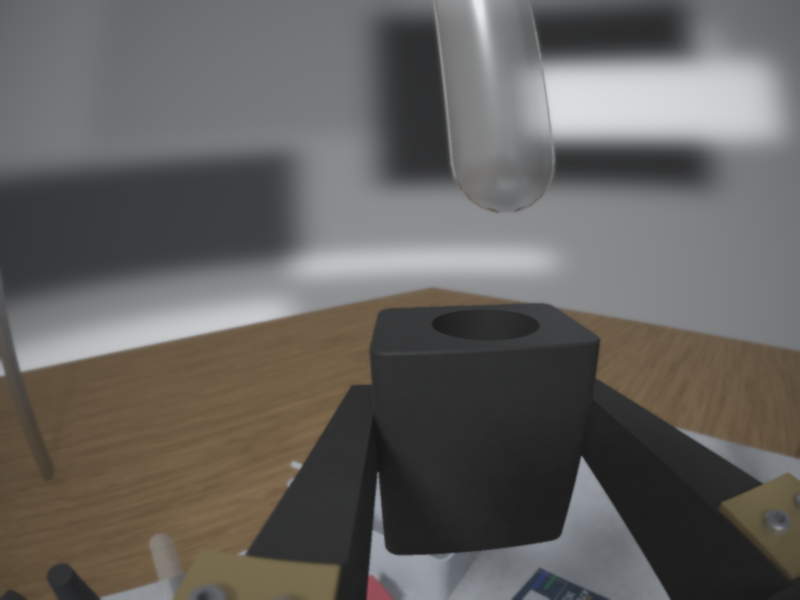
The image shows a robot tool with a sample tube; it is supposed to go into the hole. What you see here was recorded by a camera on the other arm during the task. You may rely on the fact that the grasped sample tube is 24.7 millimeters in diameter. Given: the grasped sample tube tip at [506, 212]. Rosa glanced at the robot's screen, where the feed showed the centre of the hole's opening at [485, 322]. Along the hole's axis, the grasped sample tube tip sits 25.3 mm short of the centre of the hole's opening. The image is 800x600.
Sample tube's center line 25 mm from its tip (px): [497, 109]
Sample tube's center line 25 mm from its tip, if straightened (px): [502, 108]
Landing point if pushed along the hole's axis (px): [505, 317]
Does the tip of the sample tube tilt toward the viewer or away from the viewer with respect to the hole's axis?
Toward
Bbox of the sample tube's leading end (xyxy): [496, 211, 517, 212]
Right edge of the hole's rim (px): [539, 324]
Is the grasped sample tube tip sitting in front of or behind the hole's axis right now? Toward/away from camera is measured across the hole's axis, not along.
Behind
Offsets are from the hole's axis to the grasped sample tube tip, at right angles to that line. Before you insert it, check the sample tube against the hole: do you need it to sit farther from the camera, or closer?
Closer
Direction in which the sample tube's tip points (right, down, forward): [0.08, 0.98, 0.18]
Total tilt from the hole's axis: 3.3°
